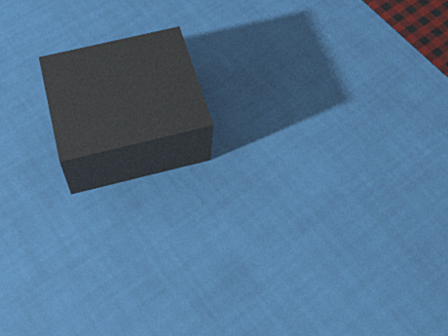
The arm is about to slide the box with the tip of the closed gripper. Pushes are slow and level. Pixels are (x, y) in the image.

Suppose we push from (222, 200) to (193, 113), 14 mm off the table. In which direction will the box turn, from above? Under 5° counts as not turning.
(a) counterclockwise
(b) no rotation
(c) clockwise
a

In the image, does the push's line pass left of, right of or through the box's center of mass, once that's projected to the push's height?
Right of it

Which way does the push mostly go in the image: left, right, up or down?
up
